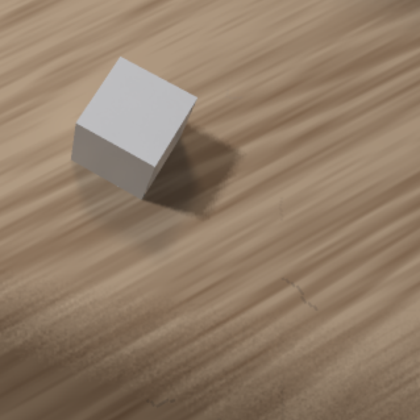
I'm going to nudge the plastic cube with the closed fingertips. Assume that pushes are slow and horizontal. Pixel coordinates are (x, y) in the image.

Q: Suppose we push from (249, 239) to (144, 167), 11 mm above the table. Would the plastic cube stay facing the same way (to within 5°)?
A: No
